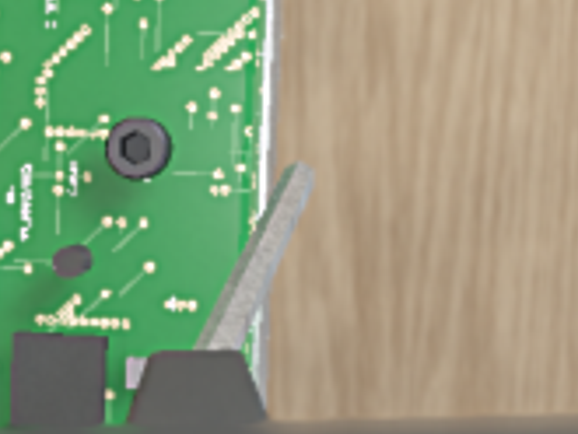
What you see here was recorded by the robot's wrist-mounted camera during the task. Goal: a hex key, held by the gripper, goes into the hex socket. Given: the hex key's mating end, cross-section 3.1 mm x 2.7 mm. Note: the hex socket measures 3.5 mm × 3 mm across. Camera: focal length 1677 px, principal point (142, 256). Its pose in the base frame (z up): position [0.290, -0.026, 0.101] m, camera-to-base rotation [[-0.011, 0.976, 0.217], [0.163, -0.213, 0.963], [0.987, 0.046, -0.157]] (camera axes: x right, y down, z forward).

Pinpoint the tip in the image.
(299, 175)
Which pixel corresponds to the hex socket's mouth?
(135, 148)
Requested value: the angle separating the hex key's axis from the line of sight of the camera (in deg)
23 degrees
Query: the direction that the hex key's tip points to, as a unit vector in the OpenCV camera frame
[0.25, -0.40, 0.88]
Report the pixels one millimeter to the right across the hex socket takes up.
9.5
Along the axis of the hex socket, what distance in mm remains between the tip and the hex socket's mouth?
Unclear from nearly end-on: probably 17 to 35 mm. A look from the side would help.
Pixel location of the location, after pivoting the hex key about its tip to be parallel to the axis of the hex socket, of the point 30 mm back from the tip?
(271, 182)
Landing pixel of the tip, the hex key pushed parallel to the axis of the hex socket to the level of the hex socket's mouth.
(312, 172)
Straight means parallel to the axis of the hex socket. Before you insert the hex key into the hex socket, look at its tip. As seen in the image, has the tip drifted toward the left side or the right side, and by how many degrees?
The right side, 6 degrees
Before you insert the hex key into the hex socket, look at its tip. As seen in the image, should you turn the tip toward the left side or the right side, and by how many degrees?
The left side, 6 degrees
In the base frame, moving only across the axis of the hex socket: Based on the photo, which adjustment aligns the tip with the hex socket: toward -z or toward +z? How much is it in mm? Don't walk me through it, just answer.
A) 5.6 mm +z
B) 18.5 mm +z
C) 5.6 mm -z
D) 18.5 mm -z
D
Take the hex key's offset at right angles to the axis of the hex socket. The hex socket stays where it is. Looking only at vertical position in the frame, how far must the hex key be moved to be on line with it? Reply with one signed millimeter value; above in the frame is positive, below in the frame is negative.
+2.5 mm
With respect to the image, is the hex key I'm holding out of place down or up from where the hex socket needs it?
down
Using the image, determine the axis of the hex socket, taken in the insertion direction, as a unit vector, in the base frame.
[0.15, 0.99, 0.00]
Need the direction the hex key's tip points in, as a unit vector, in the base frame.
[-0.20, 0.98, 0.09]
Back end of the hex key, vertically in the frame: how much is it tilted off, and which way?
20°, down
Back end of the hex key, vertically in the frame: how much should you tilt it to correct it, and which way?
20°, up
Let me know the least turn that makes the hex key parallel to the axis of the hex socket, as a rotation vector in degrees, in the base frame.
[-5, 1, -20]
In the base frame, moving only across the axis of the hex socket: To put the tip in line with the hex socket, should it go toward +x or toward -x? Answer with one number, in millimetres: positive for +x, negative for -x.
-1.8
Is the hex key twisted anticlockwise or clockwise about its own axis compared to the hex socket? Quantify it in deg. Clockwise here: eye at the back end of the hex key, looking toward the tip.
Can't tell exactly from this view: somewhere between 7 degrees clockwise and 22 degrees anticlockwise. I'd look again from closer, or from another side.
